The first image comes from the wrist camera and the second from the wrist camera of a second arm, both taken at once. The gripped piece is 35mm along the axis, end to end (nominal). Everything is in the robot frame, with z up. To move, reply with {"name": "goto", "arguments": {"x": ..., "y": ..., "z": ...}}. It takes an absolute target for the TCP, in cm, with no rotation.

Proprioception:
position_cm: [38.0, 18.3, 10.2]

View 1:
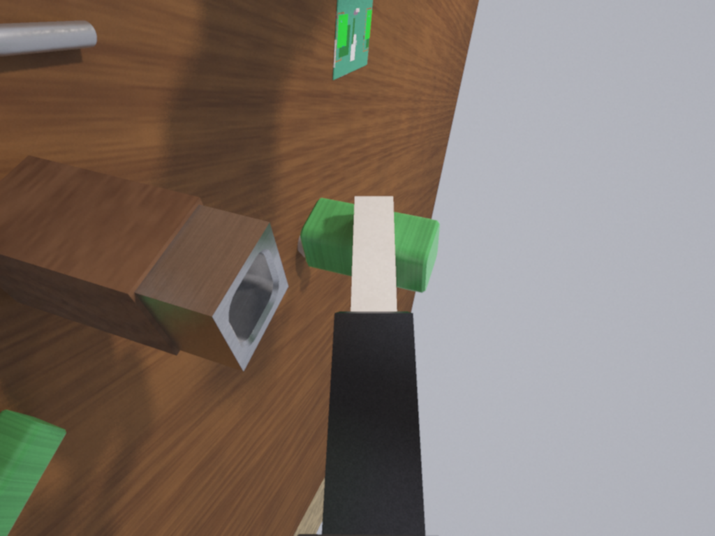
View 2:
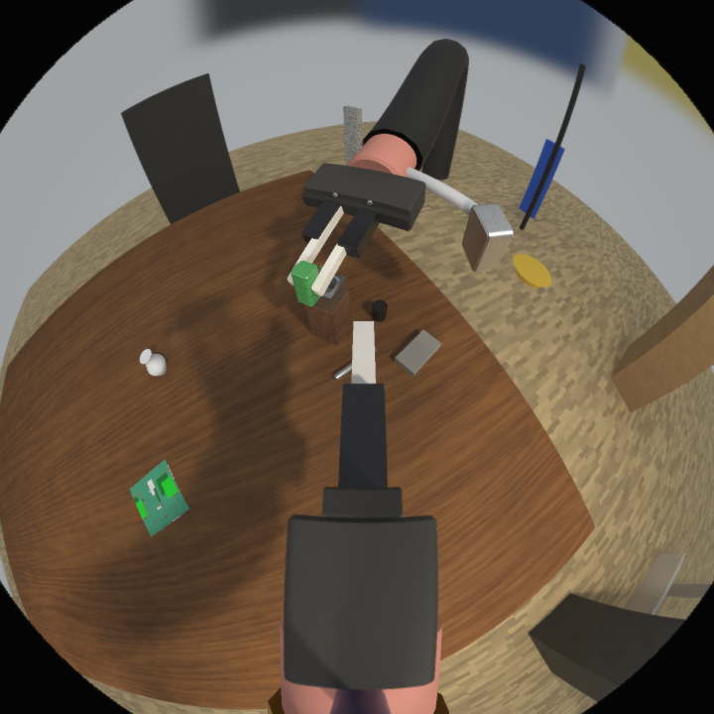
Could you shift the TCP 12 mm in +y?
{"name": "goto", "arguments": {"x": 38.0, "y": 19.5, "z": 10.2}}
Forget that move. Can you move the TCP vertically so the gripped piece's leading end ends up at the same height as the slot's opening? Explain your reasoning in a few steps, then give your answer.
Now at [38.0, 18.3, 10.2]
Move by [0.0, 0.0, -0.6]
x: 38.0 + 0.0 = 38.0
y: 18.3 + 0.0 = 18.3
z: 10.2 - 0.6 = 9.6
So: {"name": "goto", "arguments": {"x": 38.0, "y": 18.3, "z": 9.6}}
